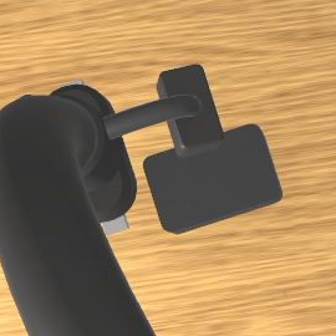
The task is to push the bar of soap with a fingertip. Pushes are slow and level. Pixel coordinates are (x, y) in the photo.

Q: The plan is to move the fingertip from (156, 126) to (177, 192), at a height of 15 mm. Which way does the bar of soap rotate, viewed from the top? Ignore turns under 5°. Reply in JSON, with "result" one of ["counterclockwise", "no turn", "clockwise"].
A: {"result": "counterclockwise"}

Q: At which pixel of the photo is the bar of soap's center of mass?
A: (213, 179)

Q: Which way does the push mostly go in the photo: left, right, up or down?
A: down
